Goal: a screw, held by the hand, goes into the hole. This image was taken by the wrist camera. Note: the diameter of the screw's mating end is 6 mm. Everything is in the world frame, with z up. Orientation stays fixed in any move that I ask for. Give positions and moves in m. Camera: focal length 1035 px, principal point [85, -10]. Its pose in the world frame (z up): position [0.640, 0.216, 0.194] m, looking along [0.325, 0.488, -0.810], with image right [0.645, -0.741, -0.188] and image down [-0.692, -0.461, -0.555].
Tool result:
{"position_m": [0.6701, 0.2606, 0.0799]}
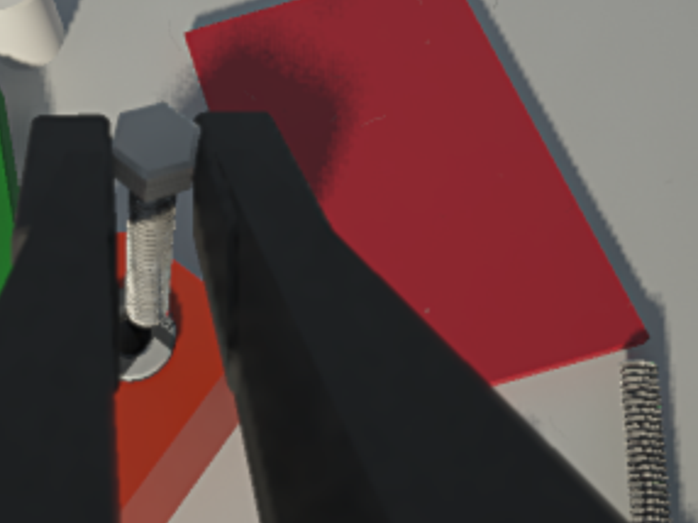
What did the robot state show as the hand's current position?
[0.6701, 0.2606, 0.0799]
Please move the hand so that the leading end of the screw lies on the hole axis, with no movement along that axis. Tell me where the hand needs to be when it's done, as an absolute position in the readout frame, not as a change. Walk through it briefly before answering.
Now at [0.6701, 0.2606, 0.0799]
Move by [-0.0023, 0.0041, 0.0000]
x: 0.6701 - 0.0023 = 0.6678
y: 0.2606 + 0.0041 = 0.2647
z: 0.0799 + 0.0000 = 0.0799
Final answer: [0.6678, 0.2647, 0.0799]
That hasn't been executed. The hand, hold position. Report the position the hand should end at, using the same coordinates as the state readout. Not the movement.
[0.6701, 0.2606, 0.0799]
